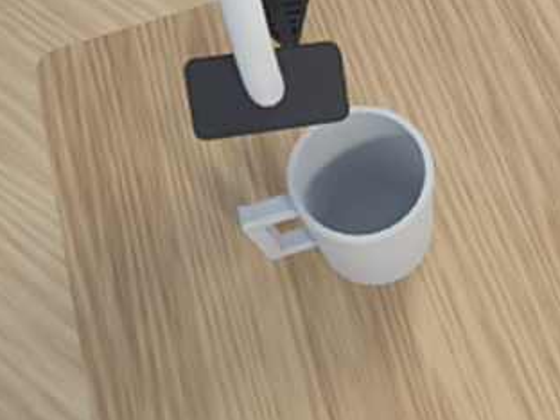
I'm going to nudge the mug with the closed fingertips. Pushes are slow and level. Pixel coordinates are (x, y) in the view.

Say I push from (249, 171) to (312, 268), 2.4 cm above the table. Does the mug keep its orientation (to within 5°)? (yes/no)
no
